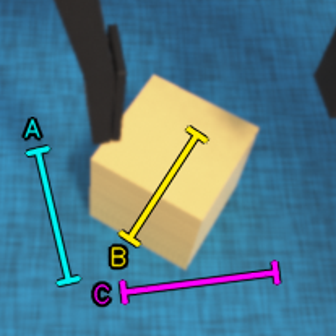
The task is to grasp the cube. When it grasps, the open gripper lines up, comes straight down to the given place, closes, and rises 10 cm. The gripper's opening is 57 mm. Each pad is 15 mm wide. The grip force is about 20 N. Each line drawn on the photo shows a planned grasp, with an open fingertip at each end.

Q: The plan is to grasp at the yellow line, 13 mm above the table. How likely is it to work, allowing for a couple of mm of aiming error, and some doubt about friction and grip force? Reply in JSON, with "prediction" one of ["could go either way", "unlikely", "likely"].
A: {"prediction": "likely"}
